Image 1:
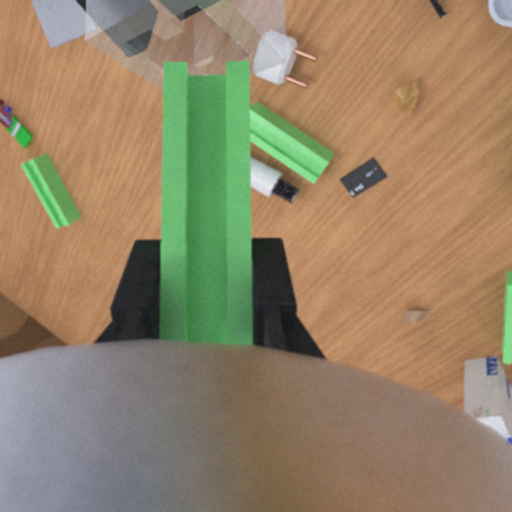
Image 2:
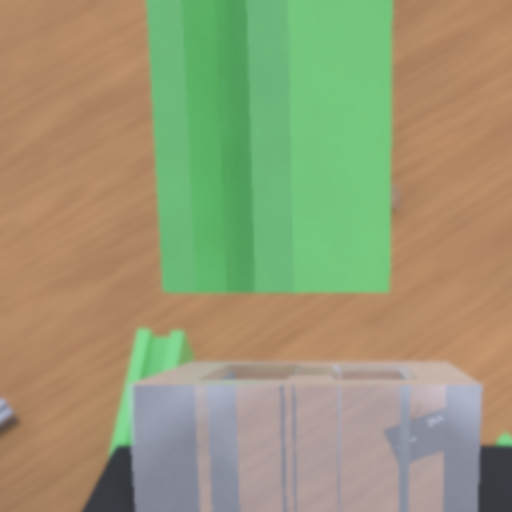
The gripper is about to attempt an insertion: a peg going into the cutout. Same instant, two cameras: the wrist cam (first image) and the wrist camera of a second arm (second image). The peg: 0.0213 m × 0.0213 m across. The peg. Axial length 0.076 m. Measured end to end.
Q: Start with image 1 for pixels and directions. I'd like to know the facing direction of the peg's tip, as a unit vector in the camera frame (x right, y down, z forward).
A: [0.00, -0.99, 0.13]
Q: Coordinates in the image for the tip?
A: [208, 85]
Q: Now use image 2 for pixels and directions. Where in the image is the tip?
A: [279, 292]
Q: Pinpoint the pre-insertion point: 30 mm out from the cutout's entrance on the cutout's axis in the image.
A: [310, 126]
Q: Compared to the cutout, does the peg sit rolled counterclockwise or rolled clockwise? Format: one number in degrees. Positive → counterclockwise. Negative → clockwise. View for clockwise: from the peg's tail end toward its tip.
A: -34
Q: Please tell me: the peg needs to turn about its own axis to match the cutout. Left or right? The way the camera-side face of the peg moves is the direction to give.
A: right
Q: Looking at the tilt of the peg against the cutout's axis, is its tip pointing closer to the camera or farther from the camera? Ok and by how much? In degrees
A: 0°
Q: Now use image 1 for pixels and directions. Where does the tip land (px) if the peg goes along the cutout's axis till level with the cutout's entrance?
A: [208, 50]
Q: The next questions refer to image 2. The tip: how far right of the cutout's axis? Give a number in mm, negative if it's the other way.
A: -4.3
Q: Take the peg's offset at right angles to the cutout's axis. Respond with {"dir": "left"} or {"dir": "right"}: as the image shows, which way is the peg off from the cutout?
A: {"dir": "left"}
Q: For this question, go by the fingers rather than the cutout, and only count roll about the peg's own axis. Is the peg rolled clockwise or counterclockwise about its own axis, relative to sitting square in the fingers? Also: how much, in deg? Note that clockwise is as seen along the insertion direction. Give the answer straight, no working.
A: 0°
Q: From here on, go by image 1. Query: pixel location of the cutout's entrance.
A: [189, 51]
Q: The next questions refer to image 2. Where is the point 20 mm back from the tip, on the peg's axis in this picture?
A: [275, 129]
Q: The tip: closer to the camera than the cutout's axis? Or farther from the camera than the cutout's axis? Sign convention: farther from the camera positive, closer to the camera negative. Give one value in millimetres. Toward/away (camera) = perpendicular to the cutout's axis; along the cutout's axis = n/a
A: 2.9
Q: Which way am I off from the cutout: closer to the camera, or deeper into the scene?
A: Deeper into the scene.
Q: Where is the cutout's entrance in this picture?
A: [313, 371]
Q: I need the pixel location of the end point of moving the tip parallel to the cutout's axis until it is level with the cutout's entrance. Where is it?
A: [280, 369]
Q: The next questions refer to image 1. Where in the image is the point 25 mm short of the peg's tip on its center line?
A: [208, 173]
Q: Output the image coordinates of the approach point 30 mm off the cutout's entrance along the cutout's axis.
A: [189, 156]
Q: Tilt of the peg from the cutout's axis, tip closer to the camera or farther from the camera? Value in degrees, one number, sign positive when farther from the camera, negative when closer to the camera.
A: 0
